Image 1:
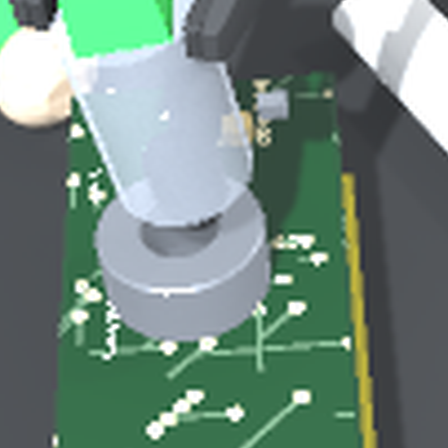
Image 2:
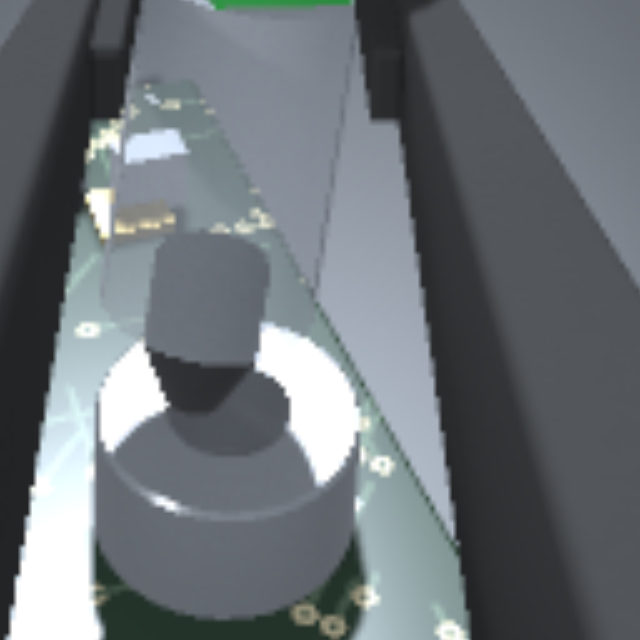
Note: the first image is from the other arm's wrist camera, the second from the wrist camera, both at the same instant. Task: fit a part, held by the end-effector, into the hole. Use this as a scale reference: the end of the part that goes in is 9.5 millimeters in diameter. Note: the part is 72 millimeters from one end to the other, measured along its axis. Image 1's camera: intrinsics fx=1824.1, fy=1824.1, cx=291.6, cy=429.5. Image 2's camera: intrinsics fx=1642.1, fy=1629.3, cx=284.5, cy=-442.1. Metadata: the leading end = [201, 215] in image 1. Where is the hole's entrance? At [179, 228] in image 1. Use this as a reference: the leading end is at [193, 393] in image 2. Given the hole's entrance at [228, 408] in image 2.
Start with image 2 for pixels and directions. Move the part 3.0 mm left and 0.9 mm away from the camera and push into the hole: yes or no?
No. That move goes the wrong way. Tilt the part's tail end 5.0° left and 6.4° toward the camera, pivoting on its leading end. Move the part 3.0 mm right and 0.9 mm away from the camera. Then guide it straight in.
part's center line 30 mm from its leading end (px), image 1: [139, 51]
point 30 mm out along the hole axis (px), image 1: [146, 49]
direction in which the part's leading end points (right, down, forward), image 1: [0.19, 0.53, 0.82]
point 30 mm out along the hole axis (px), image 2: [246, 88]
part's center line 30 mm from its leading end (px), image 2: [243, 51]
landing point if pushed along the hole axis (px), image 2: [192, 415]
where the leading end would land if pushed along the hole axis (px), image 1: [203, 226]
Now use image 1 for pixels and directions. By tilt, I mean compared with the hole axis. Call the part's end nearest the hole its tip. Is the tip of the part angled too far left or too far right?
Too far right
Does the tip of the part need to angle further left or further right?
Further left
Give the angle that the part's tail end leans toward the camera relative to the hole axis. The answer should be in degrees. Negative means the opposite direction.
3.4
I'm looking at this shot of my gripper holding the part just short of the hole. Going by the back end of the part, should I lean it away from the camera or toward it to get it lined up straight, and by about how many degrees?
Away from the camera, 3.4°
